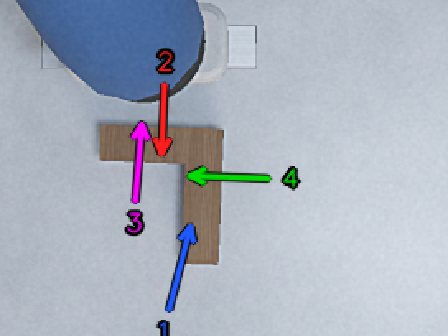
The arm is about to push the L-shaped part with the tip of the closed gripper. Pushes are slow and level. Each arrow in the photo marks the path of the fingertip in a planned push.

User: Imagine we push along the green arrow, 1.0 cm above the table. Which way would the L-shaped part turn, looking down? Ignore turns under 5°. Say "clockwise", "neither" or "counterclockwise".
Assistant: neither
